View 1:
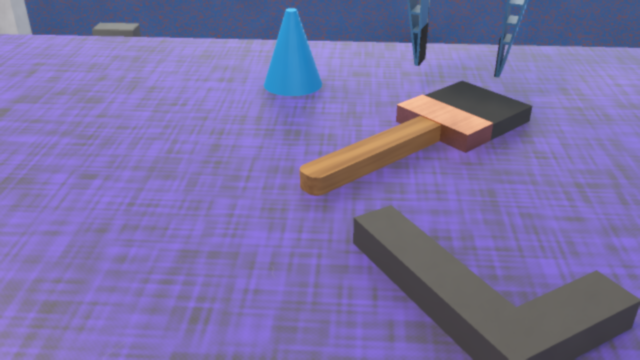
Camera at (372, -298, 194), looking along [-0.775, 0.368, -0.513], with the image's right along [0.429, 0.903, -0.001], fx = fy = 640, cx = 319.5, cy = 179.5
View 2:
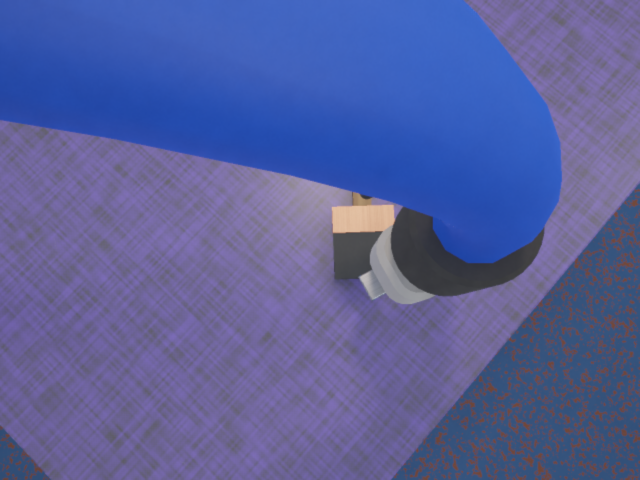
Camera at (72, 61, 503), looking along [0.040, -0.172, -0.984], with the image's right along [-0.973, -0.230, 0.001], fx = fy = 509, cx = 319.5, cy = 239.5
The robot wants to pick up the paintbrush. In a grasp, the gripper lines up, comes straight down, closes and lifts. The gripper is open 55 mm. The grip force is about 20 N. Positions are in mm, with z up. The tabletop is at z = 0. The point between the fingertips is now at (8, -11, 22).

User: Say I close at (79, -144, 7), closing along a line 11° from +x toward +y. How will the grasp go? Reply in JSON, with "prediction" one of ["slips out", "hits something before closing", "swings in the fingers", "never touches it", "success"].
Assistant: {"prediction": "success"}
